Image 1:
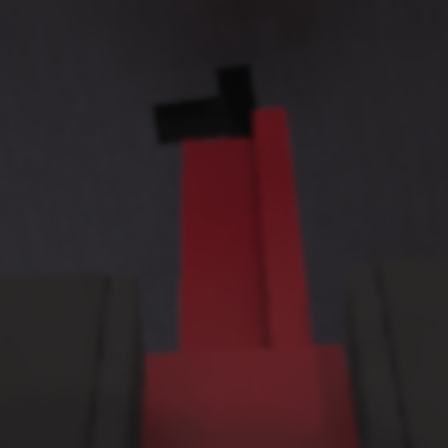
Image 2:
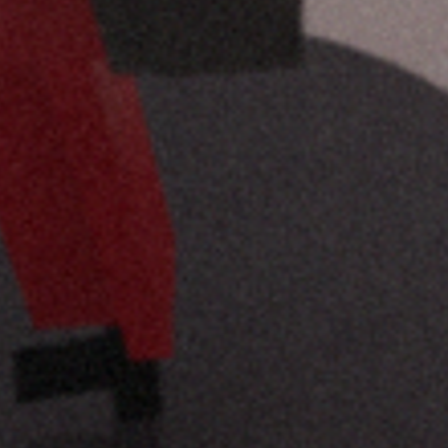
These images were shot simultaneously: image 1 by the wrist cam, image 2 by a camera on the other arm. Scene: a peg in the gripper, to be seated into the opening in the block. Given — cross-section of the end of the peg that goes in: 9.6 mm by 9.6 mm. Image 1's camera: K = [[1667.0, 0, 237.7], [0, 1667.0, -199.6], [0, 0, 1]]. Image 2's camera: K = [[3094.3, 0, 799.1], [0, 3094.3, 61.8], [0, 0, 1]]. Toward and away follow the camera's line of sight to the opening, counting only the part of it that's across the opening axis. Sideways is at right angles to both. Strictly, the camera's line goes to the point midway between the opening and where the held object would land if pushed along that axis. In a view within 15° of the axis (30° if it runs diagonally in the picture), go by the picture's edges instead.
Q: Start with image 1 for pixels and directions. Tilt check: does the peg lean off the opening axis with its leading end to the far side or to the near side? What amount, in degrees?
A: 1° to the far side
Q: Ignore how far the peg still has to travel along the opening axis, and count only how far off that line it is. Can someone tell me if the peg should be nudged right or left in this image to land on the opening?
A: It should be nudged left.
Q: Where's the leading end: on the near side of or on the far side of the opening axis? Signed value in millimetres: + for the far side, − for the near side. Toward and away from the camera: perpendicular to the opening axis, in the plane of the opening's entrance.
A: -0.5
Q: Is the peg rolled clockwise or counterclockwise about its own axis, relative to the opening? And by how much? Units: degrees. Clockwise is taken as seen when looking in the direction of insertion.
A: 6° clockwise
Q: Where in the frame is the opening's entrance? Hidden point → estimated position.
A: (206, 118)
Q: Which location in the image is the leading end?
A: (235, 157)
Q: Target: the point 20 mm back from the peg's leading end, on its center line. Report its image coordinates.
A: (240, 272)
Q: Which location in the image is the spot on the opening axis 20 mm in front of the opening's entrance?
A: (205, 223)
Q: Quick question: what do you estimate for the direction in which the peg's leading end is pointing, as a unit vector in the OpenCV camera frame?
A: [-0.02, -0.26, 0.97]
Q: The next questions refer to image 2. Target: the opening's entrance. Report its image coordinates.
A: (86, 365)
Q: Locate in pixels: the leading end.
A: (105, 300)
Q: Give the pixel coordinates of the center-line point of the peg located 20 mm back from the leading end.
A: (60, 154)
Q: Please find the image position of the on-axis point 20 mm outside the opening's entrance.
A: (37, 233)
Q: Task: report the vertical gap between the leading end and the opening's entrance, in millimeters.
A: 9.0
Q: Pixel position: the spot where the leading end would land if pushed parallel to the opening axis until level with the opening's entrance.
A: (124, 357)
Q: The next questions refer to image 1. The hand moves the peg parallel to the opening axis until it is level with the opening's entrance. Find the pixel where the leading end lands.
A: (233, 113)
